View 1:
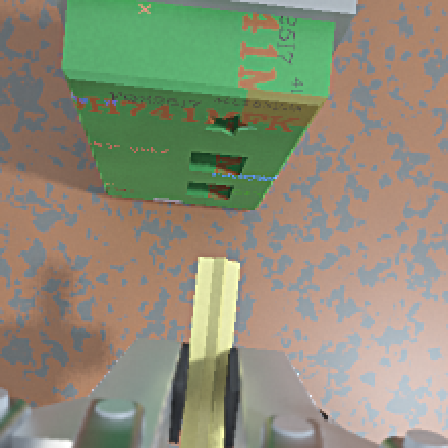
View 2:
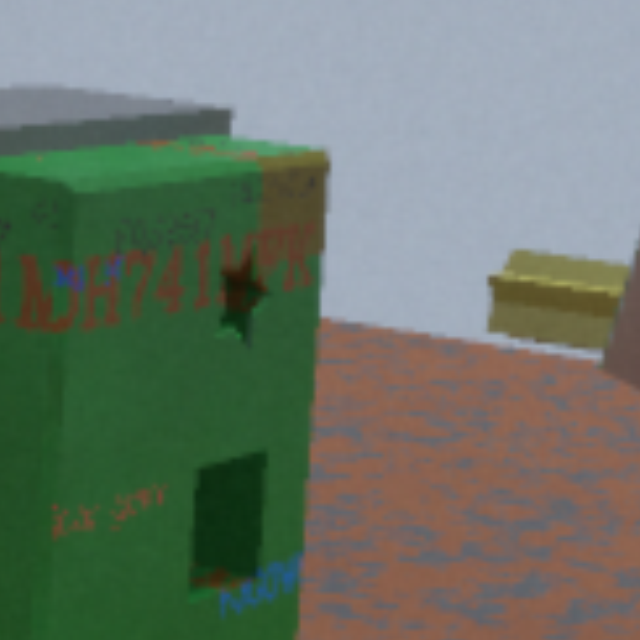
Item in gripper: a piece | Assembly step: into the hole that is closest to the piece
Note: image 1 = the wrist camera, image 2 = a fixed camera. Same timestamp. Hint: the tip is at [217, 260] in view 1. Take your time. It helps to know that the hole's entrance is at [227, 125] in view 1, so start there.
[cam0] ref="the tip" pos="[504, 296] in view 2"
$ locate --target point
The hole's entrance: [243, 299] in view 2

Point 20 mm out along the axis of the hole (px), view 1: [218, 229]
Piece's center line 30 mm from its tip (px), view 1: [202, 420]
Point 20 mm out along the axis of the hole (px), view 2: [434, 330]
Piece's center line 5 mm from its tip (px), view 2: [555, 303]
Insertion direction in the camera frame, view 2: [-0.86, -0.08, 0.51]
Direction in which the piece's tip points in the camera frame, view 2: [-0.85, -0.07, 0.52]
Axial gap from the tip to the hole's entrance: 26.7 mm
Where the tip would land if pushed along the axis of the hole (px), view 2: [246, 256]
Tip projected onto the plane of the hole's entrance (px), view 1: [230, 116]

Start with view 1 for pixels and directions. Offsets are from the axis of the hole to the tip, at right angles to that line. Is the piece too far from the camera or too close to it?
Too close to the camera, by 4.0 mm.

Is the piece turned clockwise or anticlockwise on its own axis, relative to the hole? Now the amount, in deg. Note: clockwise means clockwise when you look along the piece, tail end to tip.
Anticlockwise, 5°

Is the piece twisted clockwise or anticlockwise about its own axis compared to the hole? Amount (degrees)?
Anticlockwise, 5°

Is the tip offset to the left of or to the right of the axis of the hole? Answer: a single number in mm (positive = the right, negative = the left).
0.3

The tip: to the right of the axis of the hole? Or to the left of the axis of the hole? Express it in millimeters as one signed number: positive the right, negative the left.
0.3
